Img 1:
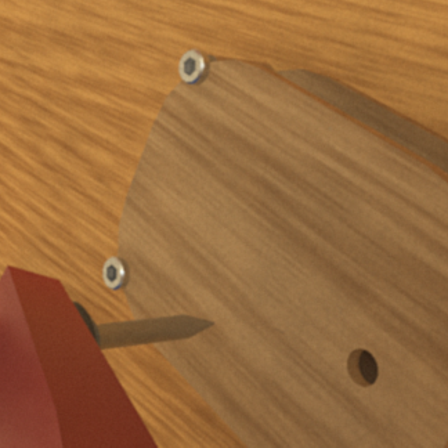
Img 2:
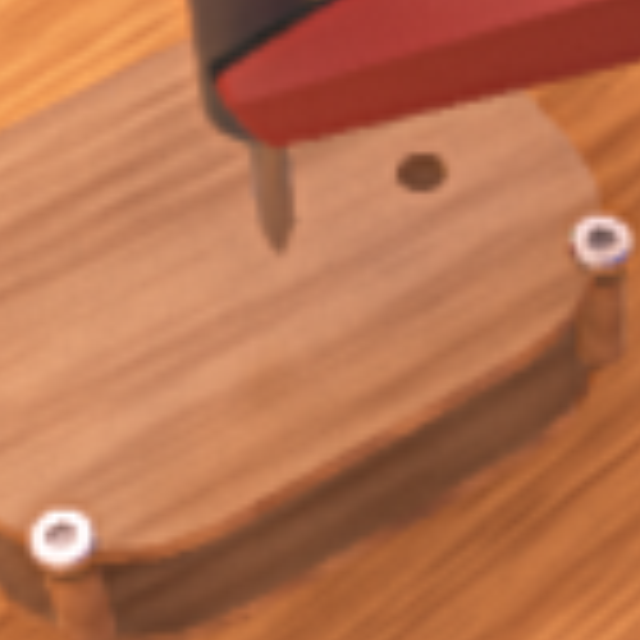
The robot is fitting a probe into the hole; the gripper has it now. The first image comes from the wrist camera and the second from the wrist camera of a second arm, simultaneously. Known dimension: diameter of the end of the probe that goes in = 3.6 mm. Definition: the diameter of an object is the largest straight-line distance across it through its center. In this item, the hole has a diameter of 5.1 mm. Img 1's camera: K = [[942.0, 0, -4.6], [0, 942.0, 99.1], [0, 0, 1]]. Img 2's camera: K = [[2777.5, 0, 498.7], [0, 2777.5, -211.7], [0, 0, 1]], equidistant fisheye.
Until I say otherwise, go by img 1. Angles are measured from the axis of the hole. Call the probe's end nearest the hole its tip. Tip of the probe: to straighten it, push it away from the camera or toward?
Away
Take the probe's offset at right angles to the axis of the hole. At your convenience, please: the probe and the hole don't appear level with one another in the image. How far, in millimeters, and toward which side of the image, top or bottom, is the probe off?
Toward the top, 7.8 mm
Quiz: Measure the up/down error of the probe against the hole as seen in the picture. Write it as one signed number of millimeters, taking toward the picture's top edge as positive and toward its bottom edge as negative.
+7.8 mm
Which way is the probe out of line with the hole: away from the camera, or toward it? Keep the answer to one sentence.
It is out of line away from the camera.
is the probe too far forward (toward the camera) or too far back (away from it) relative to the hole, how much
too far back, 19.0 mm
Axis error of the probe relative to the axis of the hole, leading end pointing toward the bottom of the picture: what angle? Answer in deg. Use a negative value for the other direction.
-2
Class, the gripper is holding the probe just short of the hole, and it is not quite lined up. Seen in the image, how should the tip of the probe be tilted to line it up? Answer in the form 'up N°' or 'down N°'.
down 2°
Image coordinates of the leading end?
(213, 323)
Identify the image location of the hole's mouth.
(362, 367)
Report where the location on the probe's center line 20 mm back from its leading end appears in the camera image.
(104, 336)
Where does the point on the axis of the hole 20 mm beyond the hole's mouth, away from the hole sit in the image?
(259, 378)
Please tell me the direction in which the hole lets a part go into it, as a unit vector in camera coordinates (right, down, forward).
[0.85, 0.08, 0.52]
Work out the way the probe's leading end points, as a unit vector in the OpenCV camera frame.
[0.88, 0.02, 0.48]
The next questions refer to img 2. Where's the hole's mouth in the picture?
(421, 172)
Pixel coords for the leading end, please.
(280, 253)
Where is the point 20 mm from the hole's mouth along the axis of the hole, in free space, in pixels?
(412, 37)
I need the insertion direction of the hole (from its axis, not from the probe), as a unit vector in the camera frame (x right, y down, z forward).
[0.02, 0.73, 0.68]
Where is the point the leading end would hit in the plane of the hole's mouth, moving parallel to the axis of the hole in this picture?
(287, 305)
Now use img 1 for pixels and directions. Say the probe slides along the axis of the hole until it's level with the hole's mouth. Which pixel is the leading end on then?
(251, 320)
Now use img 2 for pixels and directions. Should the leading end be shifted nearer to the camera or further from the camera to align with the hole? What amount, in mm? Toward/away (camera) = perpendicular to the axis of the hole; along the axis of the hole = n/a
further, 14.7 mm
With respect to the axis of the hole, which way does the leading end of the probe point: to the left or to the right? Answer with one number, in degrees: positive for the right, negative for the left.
-1
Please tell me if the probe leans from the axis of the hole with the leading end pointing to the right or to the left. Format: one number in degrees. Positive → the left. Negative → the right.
+1
